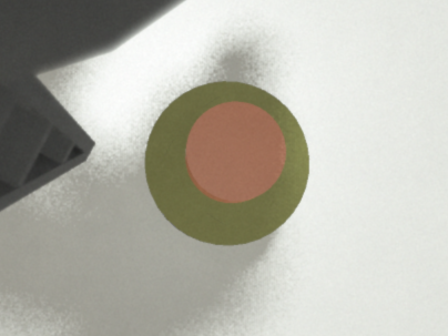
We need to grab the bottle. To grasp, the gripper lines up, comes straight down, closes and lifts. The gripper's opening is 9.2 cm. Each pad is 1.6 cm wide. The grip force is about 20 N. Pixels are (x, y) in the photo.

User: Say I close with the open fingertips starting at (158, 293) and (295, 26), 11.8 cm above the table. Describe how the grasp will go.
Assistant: It's held firmly, and lifts cleanly.
